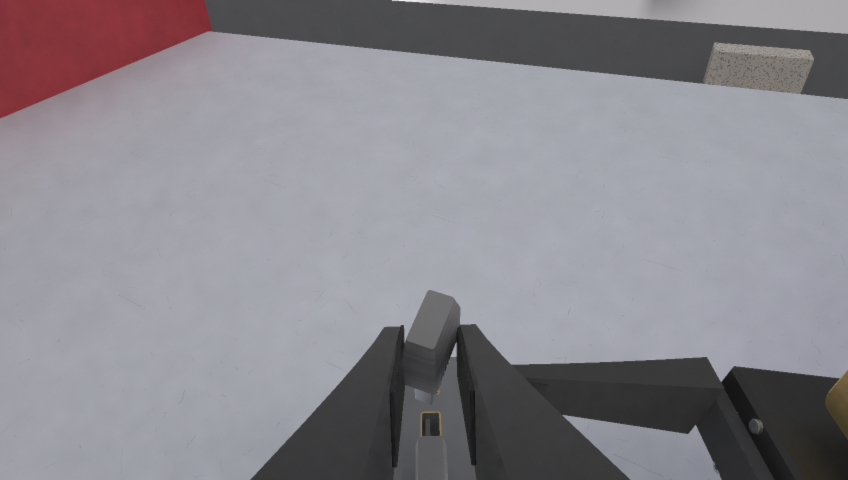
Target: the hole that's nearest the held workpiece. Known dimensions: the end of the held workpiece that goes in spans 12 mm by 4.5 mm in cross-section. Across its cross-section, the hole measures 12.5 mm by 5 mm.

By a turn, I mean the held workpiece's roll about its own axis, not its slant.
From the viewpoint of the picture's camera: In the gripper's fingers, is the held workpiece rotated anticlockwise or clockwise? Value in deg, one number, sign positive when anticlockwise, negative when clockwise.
-22

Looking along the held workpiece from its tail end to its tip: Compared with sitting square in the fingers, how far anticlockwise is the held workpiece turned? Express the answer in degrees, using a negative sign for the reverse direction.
-22

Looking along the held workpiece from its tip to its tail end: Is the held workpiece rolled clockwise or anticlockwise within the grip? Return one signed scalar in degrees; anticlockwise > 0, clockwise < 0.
22

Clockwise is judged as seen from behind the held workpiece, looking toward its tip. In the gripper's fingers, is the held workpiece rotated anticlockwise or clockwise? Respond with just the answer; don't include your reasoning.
Clockwise
